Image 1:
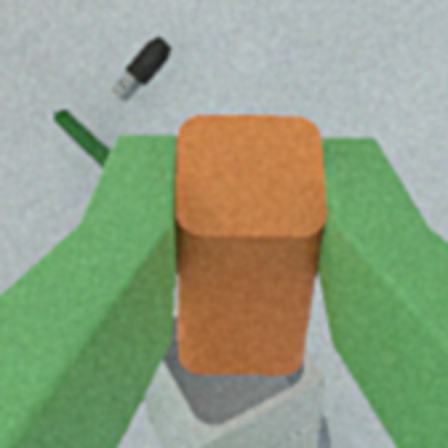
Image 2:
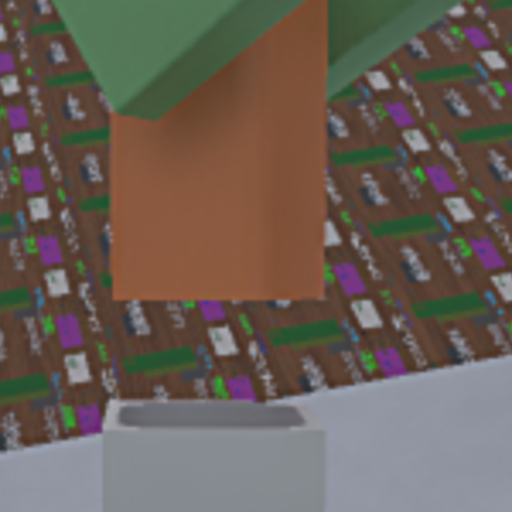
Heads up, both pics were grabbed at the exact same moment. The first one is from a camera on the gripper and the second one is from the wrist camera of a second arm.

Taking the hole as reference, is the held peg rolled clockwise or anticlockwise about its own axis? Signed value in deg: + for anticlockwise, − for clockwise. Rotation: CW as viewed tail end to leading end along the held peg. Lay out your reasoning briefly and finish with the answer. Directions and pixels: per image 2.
Across its leading end, its midline runs from x=143, y=298 to x=299, y=299
Matched to the hole, that would run from x=132, y=299 to x=306, y=298
So it's rolled about 29° clockwise
=> -29
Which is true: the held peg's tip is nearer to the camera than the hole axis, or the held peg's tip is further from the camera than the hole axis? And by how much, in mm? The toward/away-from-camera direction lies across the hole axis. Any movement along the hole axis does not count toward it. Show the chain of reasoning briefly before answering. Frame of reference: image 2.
Image 2: leading end at x=219, y=299, hole at x=209, y=415
Image 1: leading end at x=240, y=317, hole at x=228, y=352
Let g be the gap along the axis, d the offset away from image 2's camera, and s the offset to the right in image 2
s ≈ 0.8 mm
In image 2 it looks 10.9 mm out along the axis: 0.99 g + 0.13 d = 10.9
In image 1 it looks 1.7 mm across the axis (right is positive): 0.9 d + 0.44 s = 1.7
Solving: g = 10.8 mm, d = 1.5 mm
=> 1.5 mm further
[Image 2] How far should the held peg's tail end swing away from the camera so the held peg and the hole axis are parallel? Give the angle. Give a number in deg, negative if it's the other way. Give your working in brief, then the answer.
If it were straight, the held peg would be seen about 87° from end-on
It's seen about 89° from end-on
Its tail end leans 89 - 87 = 2° further from the camera, so its leading end points nearer to the camera
=> -2
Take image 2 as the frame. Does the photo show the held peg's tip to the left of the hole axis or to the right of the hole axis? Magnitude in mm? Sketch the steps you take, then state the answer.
Leading end at x=219, y=299, hole at x=209, y=415
Gap along the axis ≈ 10.8 mm
Pushed straight in, it lands at x=218, y=413
Its miss has a component of 8.7 px to the right
Scale that way ≈ 10.63 px/mm
Offset = 8.7 / 10.63 = 0.8 mm
=> 0.8 mm right
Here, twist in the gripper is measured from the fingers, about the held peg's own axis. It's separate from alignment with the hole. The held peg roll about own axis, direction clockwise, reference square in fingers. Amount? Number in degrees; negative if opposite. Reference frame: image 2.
0
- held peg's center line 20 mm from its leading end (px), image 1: x=246, y=235
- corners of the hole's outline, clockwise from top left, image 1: x=146, y=330, x=251, y=277, x=313, y=375, x=204, y=434
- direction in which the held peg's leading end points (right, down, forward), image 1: [-0.01, 0.66, 0.75]
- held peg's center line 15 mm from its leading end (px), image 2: x=219, y=135
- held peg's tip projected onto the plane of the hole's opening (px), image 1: x=240, y=353
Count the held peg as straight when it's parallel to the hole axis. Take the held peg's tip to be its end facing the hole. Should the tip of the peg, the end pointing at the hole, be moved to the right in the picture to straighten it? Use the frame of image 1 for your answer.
Yes
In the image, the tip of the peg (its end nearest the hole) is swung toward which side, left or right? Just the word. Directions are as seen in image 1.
left
